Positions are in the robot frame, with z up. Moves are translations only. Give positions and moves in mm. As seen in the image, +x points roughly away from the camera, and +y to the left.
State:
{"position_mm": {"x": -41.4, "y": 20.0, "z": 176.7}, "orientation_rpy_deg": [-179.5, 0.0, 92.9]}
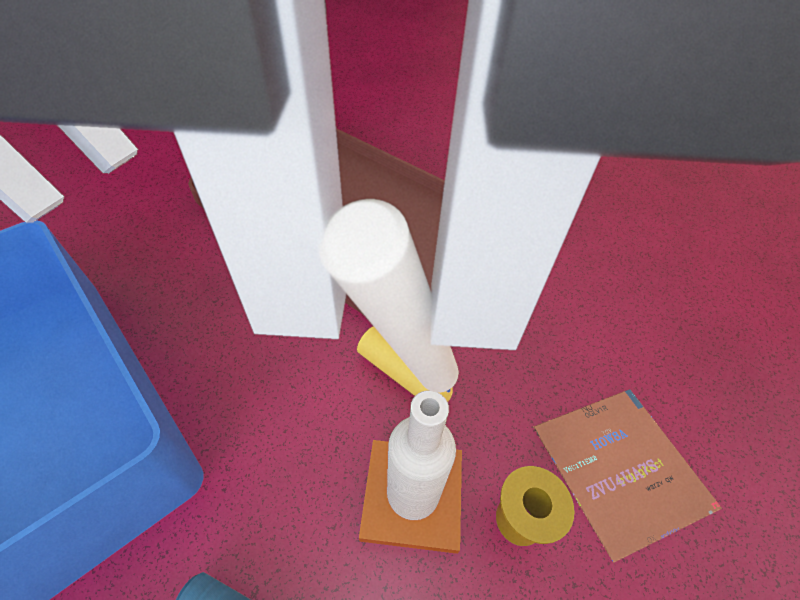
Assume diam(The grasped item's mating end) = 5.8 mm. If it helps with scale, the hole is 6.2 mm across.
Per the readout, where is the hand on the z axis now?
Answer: 176.7

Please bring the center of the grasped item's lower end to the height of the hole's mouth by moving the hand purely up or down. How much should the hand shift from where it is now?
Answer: {"x": 0.0, "y": 0.0, "z": -7.4}
